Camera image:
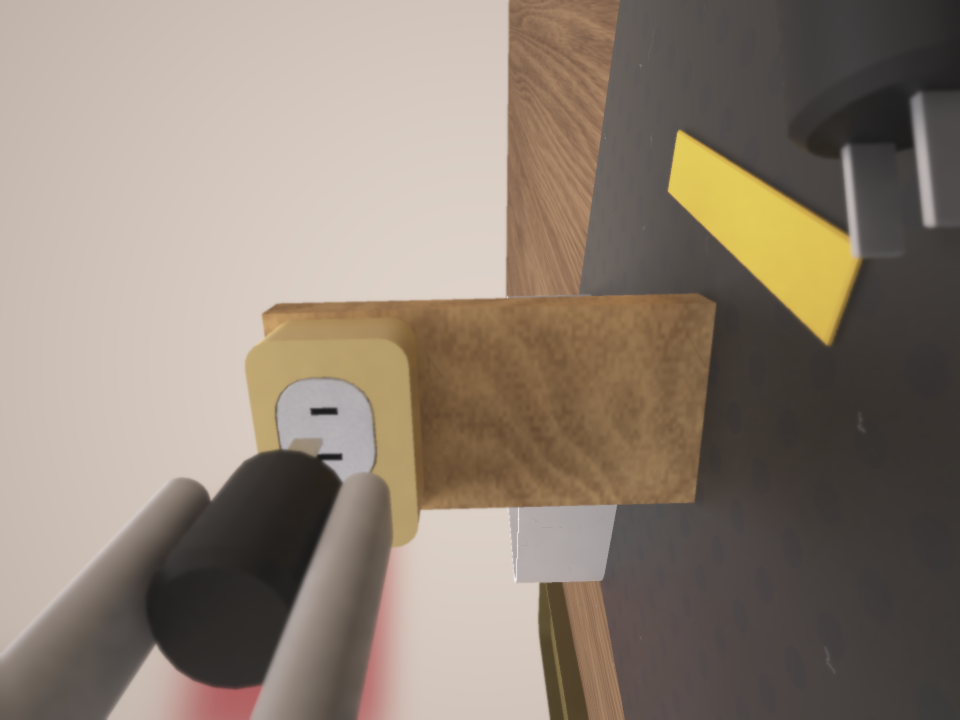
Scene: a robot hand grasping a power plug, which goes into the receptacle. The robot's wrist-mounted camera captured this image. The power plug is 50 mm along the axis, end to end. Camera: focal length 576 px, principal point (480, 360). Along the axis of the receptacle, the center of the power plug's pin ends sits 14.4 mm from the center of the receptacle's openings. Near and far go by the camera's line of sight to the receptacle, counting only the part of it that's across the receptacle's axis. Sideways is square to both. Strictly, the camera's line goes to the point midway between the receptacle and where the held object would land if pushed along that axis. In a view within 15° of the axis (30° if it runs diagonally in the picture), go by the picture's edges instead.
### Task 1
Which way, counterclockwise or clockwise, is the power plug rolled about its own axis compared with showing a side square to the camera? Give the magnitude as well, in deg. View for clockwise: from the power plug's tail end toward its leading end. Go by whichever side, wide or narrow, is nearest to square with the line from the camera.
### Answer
Counterclockwise, 31 degrees
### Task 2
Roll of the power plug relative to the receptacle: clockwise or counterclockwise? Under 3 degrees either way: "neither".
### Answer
neither
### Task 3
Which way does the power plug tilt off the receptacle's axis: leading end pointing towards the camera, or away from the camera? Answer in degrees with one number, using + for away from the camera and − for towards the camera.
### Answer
0
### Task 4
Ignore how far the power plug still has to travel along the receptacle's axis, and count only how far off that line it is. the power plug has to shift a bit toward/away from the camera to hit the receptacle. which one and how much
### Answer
toward, 0.9 mm
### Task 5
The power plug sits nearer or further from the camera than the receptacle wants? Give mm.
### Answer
Further, 0.9 mm.
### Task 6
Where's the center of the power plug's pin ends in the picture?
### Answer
(312, 465)
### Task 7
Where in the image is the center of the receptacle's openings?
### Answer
(326, 434)
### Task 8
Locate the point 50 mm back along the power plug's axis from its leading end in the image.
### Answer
(224, 629)
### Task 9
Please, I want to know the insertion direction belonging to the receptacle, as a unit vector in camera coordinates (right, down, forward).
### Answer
[-0.02, -0.31, 0.95]
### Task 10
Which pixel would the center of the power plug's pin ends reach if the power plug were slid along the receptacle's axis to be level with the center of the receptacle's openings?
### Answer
(326, 438)
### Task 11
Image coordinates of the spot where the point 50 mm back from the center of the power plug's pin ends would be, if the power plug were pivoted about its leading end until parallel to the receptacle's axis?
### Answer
(224, 629)
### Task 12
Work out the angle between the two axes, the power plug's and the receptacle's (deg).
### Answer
0 degrees
